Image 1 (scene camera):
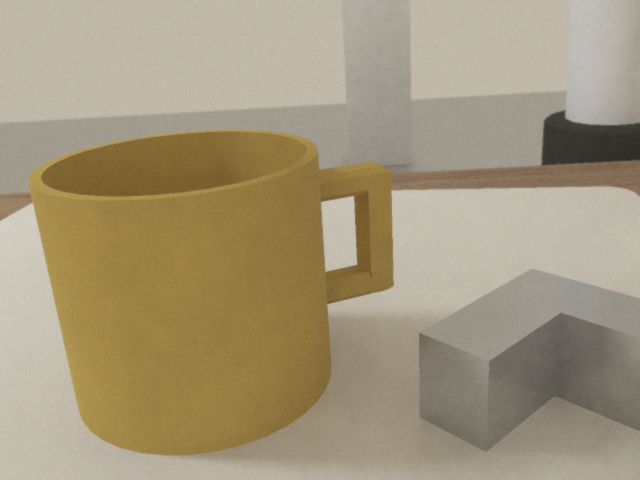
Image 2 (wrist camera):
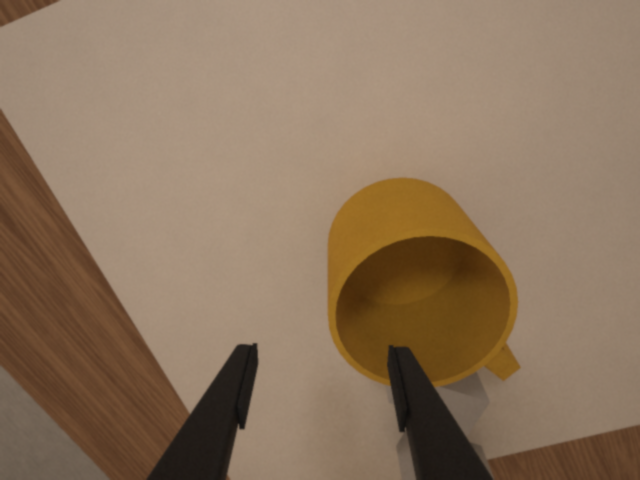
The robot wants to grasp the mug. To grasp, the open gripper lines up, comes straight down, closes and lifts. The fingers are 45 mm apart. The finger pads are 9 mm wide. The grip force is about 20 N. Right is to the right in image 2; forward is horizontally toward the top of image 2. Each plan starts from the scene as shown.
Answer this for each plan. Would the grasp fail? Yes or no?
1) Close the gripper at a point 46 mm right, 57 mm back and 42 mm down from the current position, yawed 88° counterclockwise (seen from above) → Yes
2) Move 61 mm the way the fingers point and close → No
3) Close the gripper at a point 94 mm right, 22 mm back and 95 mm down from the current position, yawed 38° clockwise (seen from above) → No
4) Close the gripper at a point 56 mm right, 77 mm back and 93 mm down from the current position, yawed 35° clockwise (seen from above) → Yes
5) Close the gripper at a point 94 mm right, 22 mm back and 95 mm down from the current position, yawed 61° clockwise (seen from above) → Yes
